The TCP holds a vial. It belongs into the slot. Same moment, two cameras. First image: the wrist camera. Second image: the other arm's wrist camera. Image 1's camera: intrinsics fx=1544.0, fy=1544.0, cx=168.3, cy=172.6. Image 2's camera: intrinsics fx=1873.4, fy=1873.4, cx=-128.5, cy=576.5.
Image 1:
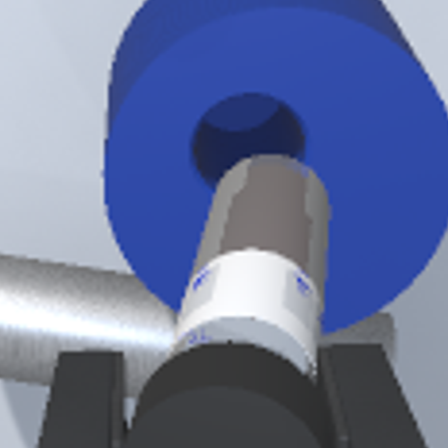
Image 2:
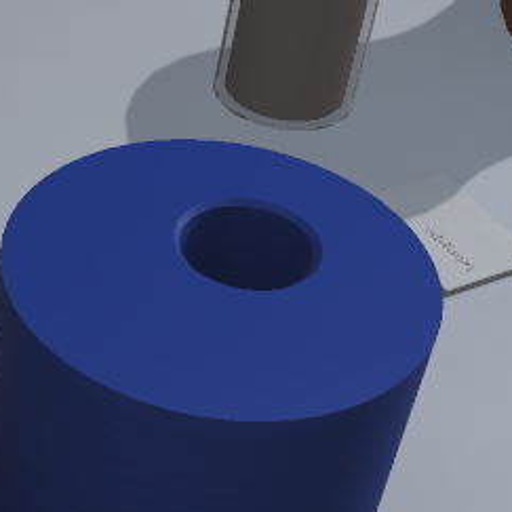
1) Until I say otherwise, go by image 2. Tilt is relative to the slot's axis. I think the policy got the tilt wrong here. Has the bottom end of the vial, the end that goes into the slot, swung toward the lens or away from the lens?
toward

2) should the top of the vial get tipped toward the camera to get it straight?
yes

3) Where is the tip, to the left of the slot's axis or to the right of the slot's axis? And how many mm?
0 mm

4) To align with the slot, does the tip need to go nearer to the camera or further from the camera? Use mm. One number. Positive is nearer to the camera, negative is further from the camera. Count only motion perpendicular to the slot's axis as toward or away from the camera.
-2

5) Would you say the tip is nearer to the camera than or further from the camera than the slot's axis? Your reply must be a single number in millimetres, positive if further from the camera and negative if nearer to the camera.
-2
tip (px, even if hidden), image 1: (271, 208)
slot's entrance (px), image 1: (250, 151)
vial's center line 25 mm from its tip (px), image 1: (262, 258)
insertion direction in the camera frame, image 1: [-0.02, -0.35, 0.94]
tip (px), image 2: (281, 101)
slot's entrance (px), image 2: (248, 242)
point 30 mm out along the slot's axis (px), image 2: (286, 79)
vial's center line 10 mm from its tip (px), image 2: (295, 37)
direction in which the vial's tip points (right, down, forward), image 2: [-0.07, 0.76, 0.64]
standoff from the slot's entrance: 27 mm
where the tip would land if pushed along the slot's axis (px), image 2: (246, 250)
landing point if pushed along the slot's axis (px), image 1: (259, 155)

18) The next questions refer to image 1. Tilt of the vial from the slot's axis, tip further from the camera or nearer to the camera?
further
